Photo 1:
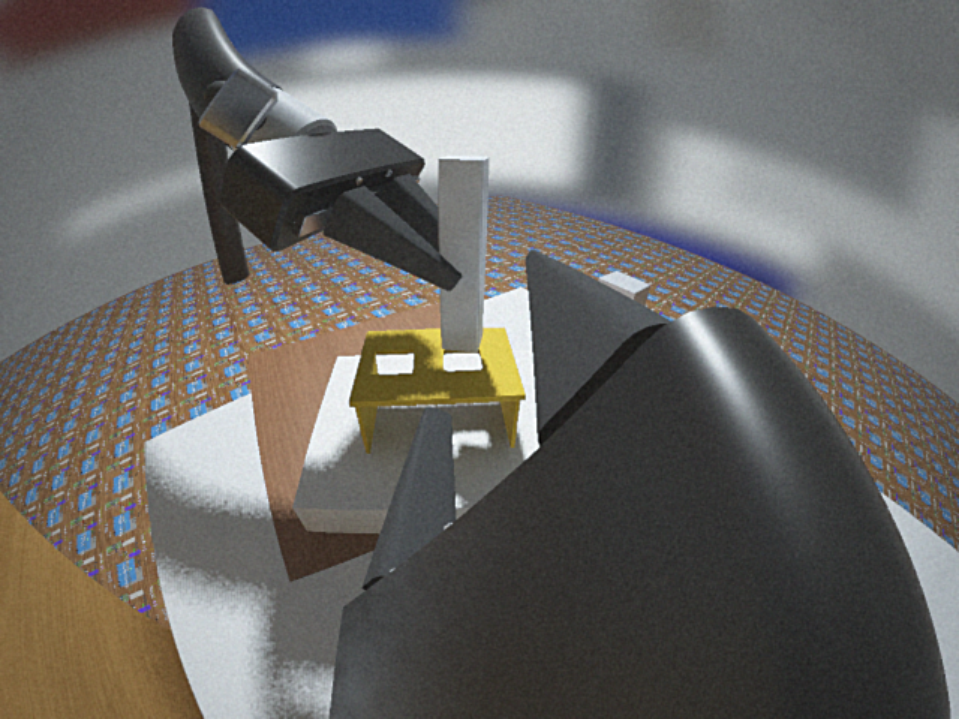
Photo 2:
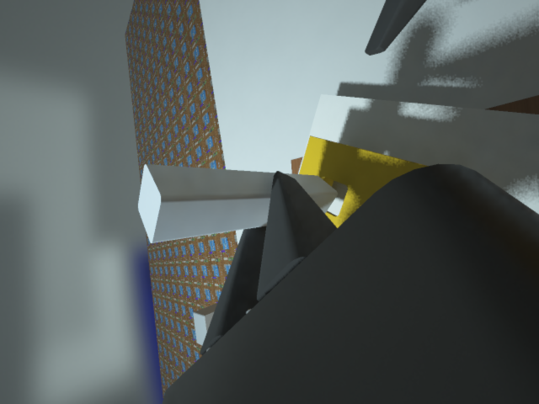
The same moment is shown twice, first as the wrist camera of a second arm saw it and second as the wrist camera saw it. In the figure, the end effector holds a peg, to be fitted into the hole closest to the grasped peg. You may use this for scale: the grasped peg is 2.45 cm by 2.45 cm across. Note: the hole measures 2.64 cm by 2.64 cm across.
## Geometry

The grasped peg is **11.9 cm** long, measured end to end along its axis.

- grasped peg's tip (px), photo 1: (462, 341)
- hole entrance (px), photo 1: (462, 358)
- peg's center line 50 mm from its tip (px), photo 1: (463, 271)
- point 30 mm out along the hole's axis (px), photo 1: (462, 320)
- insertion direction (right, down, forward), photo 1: [-0.03, 0.82, 0.57]
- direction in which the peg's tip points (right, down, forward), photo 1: [-0.03, 0.82, 0.57]
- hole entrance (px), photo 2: (329, 196)
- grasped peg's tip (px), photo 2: (318, 196)
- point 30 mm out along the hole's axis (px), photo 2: (305, 197)
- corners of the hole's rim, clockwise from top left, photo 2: (321, 175), (349, 186), (337, 218), (311, 204)
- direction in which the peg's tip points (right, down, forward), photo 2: [0.73, -0.04, 0.68]
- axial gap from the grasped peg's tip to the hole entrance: 15 mm
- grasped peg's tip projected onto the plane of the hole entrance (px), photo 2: (329, 195)
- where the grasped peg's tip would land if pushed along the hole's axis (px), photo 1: (462, 358)

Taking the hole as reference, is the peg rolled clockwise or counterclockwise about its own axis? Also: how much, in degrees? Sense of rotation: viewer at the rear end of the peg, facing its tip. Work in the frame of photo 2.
clockwise, 15°

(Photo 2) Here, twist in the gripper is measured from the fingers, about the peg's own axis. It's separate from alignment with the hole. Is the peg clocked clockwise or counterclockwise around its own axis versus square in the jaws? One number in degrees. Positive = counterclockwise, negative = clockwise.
9
